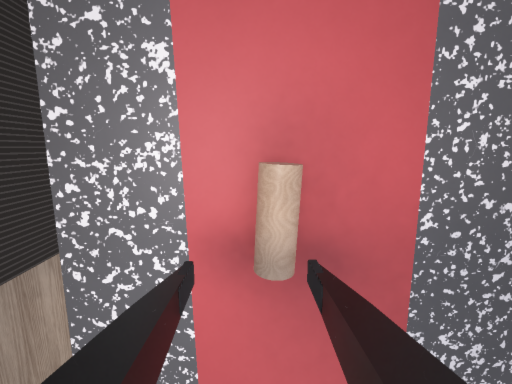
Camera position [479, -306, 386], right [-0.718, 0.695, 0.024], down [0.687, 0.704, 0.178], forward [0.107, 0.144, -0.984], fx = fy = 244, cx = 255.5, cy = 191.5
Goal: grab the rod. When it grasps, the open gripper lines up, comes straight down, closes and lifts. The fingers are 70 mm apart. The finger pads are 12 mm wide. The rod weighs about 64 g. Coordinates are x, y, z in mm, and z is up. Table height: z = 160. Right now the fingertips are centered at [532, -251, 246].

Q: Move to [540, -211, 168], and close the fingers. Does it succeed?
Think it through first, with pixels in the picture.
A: Open fingertips: [237, 264] and [310, 263]
Their height above the table: 8 mm
Way in: clear.
The fingers overlap it by 29 mm from their tips.
Width at the pads: 37 mm
Once gripped, the pads press on it head-on.
Weight: about 64 g
Center of mass: [277, 218], 48 mm horizontally from the middle of where it's gripped
The pads can hold that.
Answer: Yes
